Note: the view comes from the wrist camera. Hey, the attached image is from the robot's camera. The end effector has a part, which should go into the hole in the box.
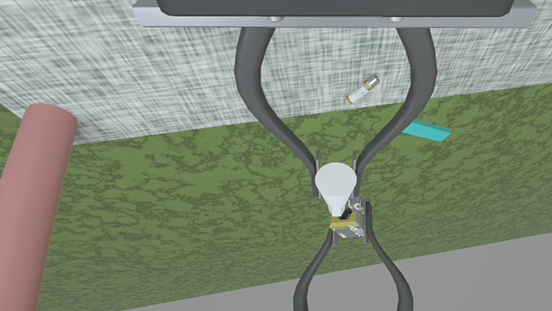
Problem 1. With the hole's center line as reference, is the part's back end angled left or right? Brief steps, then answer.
Leading end at (336, 209)
30 mm back along its center line: (336, 191)
If it were straight, that would be at (318, 192)
The difference has a component of 17.1 px right
At about 1.74 px/mm, that's 17.1 / 1.74 = 9.8 mm
Its back end leans asin(9.8 / 30) = 19° that way, so its leading end points left
So: right
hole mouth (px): (344, 212)
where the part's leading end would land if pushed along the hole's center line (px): (340, 212)
